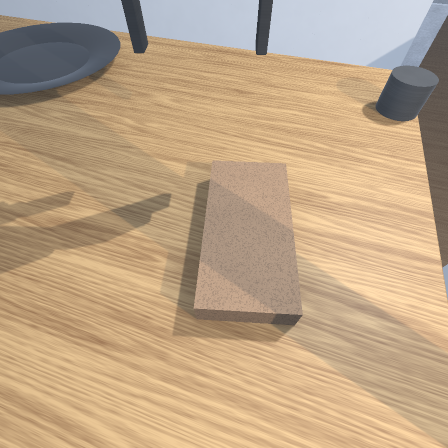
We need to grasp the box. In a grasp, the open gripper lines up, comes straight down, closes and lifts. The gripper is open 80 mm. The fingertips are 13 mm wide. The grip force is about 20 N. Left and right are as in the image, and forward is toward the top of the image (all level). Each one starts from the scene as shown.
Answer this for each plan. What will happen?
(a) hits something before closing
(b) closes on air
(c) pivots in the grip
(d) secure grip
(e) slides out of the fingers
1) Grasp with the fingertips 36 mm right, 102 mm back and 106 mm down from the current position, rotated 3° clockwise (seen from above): d
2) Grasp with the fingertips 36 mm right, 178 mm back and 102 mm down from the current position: b
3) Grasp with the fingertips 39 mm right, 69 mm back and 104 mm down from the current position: d
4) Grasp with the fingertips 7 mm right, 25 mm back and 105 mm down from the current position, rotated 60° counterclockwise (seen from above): e
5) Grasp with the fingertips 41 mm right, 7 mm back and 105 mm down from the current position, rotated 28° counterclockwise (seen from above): a
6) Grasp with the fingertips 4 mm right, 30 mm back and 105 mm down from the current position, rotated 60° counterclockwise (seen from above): e
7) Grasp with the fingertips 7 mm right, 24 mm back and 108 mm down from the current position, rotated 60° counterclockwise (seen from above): e
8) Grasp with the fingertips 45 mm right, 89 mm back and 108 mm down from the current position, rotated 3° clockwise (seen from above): a
